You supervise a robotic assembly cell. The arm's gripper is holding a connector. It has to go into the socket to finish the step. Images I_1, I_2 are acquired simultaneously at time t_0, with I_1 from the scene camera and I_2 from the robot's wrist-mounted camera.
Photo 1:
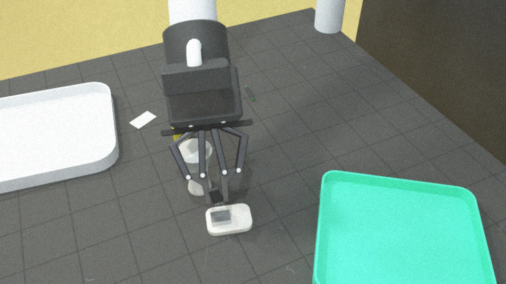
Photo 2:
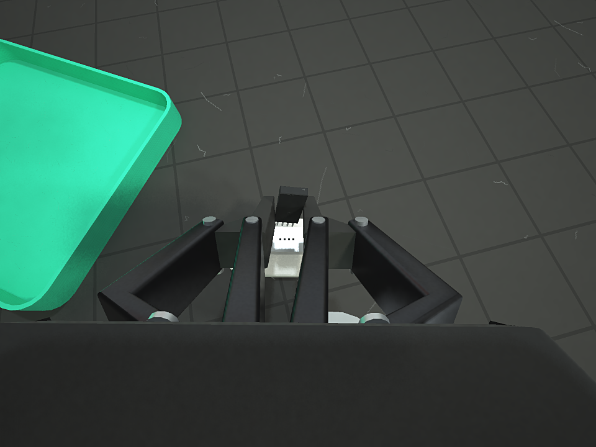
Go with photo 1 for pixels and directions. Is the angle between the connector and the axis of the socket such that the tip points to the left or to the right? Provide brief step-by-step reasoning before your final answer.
Tip at (219, 204)
30 mm back along its center line: (213, 190)
If it were straight, that would be at (217, 187)
The difference has a component of 4.5 px to the left
At about 0.96 px/mm, that's 4.5 / 0.96 = 4.7 mm
Its top leans asin(4.7 / 30) = 9° that way, so its tip points to the right
So: right
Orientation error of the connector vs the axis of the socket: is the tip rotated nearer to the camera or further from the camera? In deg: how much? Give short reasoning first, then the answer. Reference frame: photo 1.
Tip at (219, 204)
30 mm back along its center line: (213, 190)
If it were straight, that would be at (217, 187)
The difference has a component of 2.7 px nearer to the camera
At about 0.74 px/mm, that's 2.7 / 0.74 = 3.6 mm
Its top leans asin(3.6 / 30) = 7° that way, so its tip points further from the camera
So: 7 degrees further
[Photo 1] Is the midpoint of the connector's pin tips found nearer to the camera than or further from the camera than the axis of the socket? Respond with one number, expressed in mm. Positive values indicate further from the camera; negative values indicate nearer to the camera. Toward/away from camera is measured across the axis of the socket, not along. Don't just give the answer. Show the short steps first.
Photo 1: tip at (219, 204), socket at (220, 216)
Photo 2: tip at (284, 225), socket at (286, 239)
Let g be the gap along the axis, d the offset away from photo 1's camera, and s the offset to the right in photo 1
s ≈ 0.1 mm
In photo 1 it looks 12.8 mm out along the axis: 0.59 g + 0.81 d = 12.8
In photo 2 it looks 7.0 mm out along the axis: 0.27 g - 0.94 d + 0.22 s = 7.0
Solving: g = 22.9 mm, d = -0.9 mm
So: -0.9
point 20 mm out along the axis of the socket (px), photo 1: (219, 205)
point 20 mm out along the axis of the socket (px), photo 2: (285, 228)
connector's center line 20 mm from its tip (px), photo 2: (289, 206)
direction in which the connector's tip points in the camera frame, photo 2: [-0.15, 0.43, 0.89]
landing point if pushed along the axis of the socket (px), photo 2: (286, 237)
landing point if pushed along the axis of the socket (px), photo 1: (220, 216)
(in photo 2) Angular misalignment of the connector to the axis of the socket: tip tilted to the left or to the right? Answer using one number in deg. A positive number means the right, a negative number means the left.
-10
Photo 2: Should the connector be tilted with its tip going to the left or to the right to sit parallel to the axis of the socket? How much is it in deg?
10 degrees right
